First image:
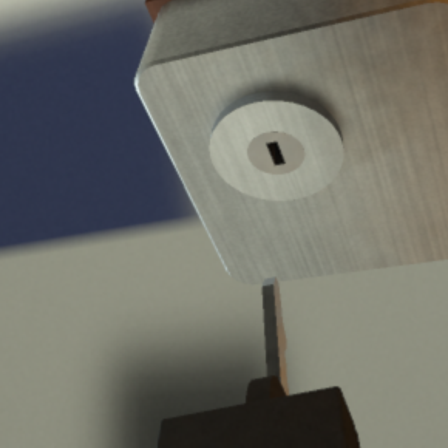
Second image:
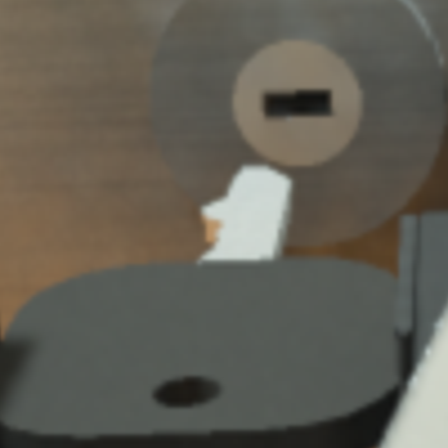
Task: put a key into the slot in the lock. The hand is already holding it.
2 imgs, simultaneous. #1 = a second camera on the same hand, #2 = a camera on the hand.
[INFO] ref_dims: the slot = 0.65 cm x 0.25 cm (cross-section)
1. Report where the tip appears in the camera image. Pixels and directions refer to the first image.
[271, 281]

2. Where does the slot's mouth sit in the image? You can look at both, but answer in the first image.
[275, 153]

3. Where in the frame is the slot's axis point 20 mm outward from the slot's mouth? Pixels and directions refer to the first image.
[273, 232]

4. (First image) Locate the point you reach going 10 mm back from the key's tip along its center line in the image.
[275, 337]

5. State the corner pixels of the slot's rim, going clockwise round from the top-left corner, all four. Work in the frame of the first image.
[265, 143], [277, 140], [286, 163], [274, 165]

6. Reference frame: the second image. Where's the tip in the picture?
[255, 179]

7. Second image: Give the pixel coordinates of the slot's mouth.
[297, 103]

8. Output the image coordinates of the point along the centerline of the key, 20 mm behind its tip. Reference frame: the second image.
[227, 279]

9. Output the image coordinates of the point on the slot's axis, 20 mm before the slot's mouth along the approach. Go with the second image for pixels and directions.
[271, 151]

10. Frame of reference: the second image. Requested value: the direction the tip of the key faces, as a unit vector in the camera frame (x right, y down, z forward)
[-0.02, -0.41, 0.91]

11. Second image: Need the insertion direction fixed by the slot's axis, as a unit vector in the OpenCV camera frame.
[0.01, -0.31, 0.95]

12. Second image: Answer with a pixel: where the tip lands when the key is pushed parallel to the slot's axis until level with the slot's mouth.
[296, 104]

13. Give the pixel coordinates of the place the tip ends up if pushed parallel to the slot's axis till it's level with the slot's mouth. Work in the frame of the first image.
[276, 153]

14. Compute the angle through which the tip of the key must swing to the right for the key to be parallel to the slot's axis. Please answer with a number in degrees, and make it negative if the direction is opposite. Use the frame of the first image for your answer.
5

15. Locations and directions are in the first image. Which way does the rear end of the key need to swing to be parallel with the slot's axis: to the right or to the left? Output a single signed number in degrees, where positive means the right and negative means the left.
-5

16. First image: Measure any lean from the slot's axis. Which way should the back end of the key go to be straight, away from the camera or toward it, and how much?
Away from the camera, 3 degrees.

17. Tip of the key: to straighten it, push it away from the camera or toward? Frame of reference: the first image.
Toward

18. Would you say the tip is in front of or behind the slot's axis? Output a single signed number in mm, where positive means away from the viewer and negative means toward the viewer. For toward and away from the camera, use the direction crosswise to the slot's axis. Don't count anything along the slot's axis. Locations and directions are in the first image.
0.1

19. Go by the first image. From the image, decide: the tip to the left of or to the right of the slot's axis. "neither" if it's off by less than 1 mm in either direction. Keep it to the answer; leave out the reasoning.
neither
